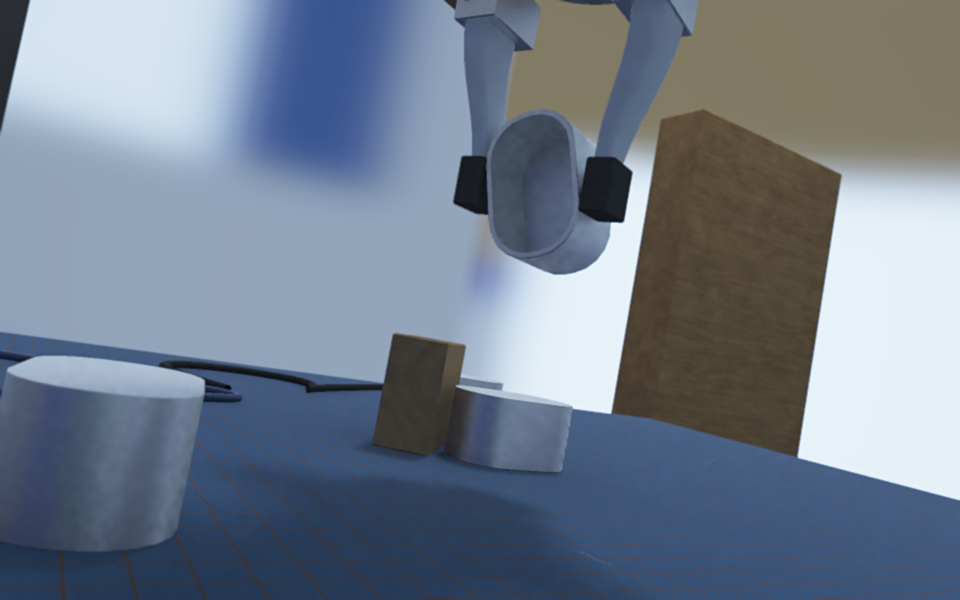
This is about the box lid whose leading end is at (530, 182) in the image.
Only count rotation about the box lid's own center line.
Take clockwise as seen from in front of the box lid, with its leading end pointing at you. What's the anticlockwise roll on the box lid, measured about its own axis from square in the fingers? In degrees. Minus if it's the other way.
16

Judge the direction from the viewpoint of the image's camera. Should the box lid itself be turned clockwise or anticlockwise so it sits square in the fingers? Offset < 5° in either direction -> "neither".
Clockwise

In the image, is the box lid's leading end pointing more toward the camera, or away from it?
Toward

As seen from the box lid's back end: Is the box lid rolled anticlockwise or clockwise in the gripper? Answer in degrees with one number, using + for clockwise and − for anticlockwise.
16
